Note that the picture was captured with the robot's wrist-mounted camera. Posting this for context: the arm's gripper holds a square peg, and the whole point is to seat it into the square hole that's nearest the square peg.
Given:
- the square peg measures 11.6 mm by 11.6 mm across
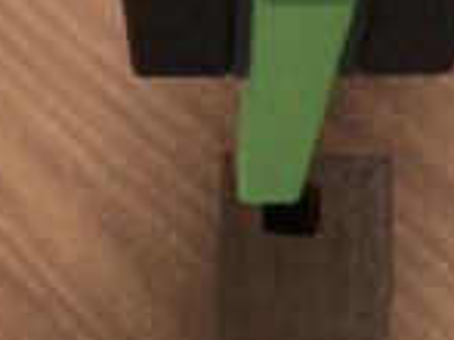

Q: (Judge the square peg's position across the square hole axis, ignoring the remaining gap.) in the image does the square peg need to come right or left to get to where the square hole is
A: right

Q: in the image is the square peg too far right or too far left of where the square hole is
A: too far left

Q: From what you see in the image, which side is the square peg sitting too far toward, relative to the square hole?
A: The left

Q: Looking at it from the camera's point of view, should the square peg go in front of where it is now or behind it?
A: behind

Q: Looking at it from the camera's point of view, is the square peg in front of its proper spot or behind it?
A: front

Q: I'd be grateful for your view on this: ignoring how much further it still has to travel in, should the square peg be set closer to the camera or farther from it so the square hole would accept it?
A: farther
